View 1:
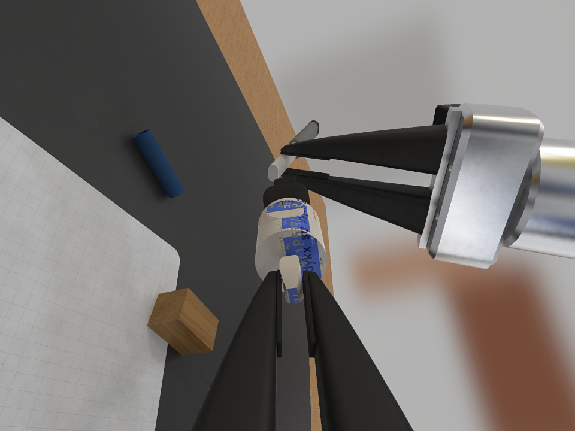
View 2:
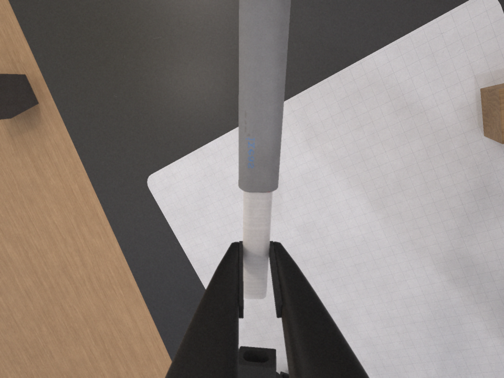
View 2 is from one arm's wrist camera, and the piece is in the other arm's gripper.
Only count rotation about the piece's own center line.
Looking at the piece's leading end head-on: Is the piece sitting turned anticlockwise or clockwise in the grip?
Clockwise
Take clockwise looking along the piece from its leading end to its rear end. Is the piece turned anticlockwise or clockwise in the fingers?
Clockwise
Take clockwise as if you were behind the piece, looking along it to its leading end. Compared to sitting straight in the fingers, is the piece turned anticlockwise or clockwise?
Anticlockwise
